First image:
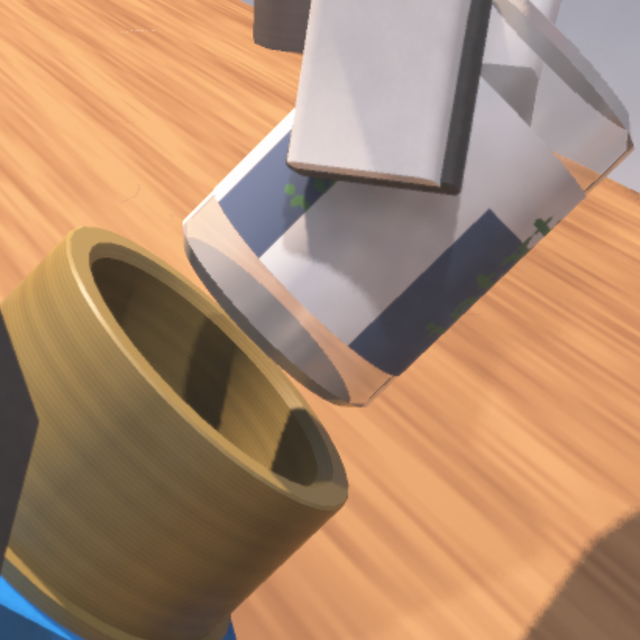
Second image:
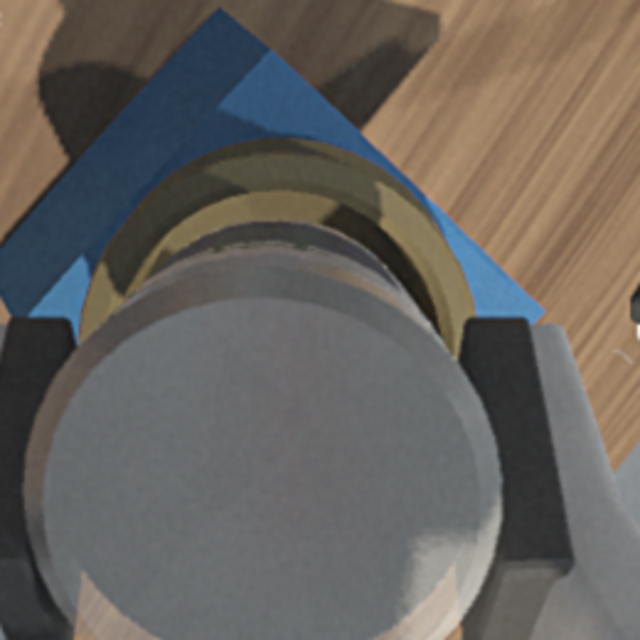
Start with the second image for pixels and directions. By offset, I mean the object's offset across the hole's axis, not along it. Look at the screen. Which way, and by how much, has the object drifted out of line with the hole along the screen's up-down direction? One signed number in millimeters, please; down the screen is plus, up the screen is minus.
-1 mm
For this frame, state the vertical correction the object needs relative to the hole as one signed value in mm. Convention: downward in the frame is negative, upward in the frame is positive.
-1 mm
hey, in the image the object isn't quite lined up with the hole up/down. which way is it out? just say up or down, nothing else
up
